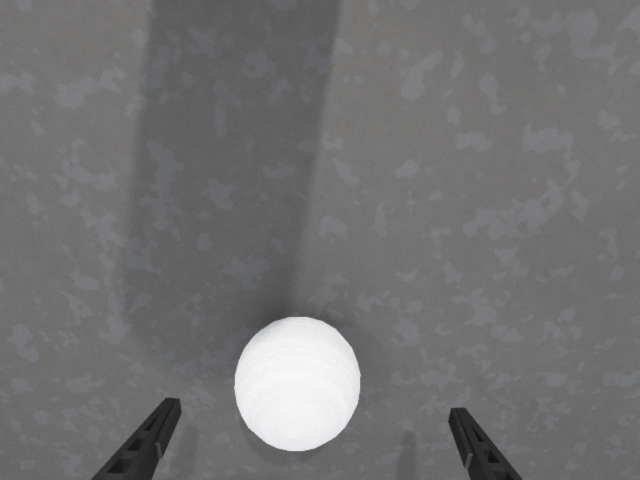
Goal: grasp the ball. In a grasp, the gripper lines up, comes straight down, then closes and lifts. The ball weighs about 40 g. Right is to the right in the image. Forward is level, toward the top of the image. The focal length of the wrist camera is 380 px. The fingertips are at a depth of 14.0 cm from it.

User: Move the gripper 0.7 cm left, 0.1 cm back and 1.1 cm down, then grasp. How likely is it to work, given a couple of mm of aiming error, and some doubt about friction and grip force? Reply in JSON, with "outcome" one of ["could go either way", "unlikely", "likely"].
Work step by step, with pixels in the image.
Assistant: Open fingertips: [173, 385] and [422, 394]
Their height above the table: 3.0 cm
Way in: clear.
The fingers overlap it by 2.0 cm from their tips.
Width at the pads: 4.8 cm
Once gripped, the pads press on it about 10° from head-on.
Weight: about 40 g
Center of mass: [298, 379], 0.1 cm horizontally from the middle of where it's gripped
The pads can hold that.
Answer: {"outcome": "likely"}
